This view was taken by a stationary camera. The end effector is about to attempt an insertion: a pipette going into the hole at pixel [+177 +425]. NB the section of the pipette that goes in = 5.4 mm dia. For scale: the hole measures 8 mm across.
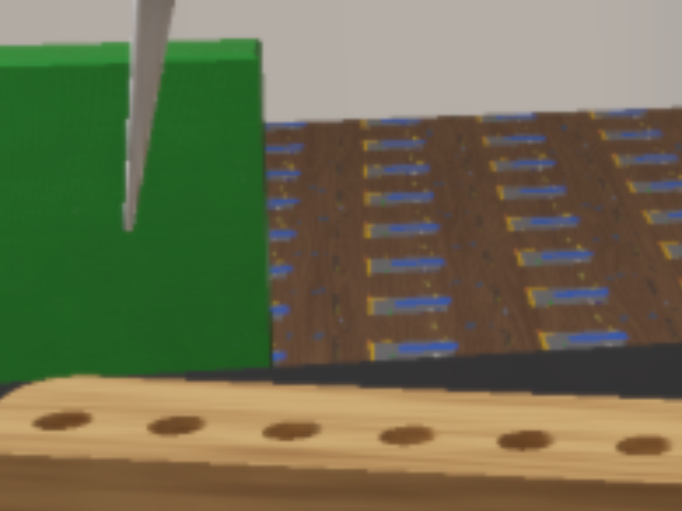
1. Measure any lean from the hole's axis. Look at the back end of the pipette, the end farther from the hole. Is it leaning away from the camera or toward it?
Toward it
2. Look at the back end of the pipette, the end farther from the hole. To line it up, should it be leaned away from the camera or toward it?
Away
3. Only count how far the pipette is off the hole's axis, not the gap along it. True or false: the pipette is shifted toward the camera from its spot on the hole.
True
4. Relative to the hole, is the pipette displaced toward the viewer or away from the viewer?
Toward the viewer
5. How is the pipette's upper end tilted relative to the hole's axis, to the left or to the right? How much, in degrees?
8° right
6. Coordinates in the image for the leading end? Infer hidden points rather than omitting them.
(128, 229)
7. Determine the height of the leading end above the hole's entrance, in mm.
28.7
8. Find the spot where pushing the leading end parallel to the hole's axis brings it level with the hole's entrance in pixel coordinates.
(138, 440)
